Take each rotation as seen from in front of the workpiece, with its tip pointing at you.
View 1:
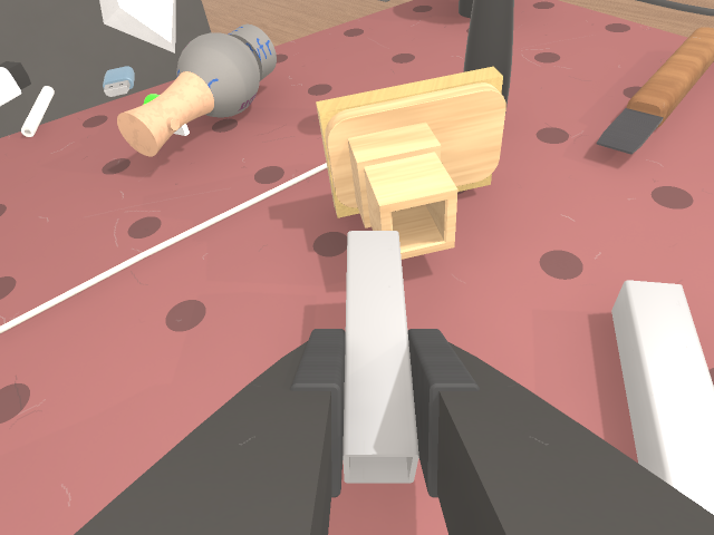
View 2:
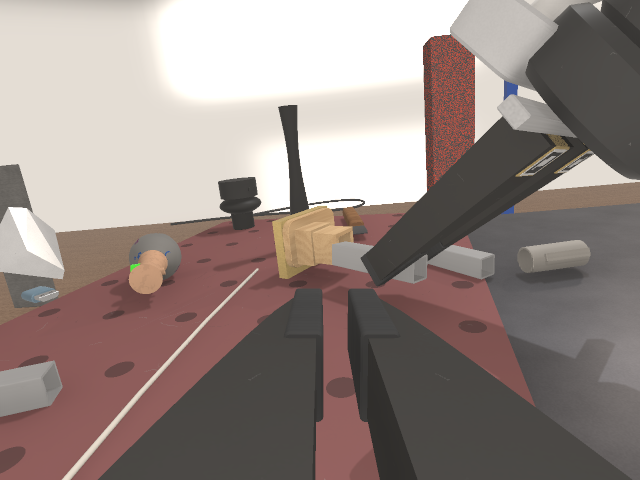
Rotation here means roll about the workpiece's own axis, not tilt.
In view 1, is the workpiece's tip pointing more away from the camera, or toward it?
Away
